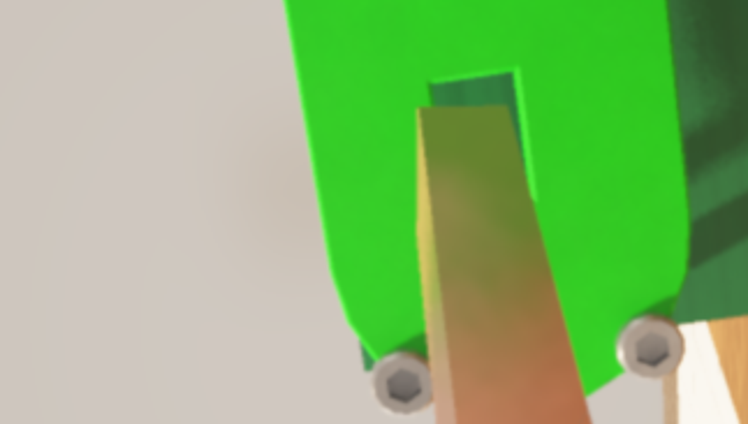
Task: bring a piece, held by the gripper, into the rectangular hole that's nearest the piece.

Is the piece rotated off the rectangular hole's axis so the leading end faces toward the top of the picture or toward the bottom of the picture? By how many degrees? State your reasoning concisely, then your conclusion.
Leading end at [461, 171]
30 mm back along its center line: [493, 358]
If it were straight, that would be at [477, 245]
The difference has a component of 117.5 px toward the bottom of the picture
At about 15.19 px/mm, that's 117.5 / 15.19 = 7.7 mm
Its tail end leans asin(7.7 / 30) = 15° that way, so its leading end points toward the top of the picture
Answer: 15 deg up
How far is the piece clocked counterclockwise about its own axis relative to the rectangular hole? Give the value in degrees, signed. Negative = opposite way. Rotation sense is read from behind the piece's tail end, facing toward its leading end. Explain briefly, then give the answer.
Across its leading end, its midline runs from [417, 171] to [504, 170]
Matched to the rectangular hole, that would run from [418, 177] to [504, 164]
So it's rolled about 9° clockwise
Answer: -9
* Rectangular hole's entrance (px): [482, 142]
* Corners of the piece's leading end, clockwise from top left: [418, 105], [507, 104], [502, 233], [417, 234]
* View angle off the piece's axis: 24 deg
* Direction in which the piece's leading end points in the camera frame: [-0.04, -0.50, 0.87]
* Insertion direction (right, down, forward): [0.00, -0.26, 0.97]
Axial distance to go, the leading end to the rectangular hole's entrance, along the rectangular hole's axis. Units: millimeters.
Can't tell exactly when looking along the axis: roughly 7 to 21 mm. A side view would settle it.
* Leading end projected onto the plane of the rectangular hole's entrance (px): [454, 141]
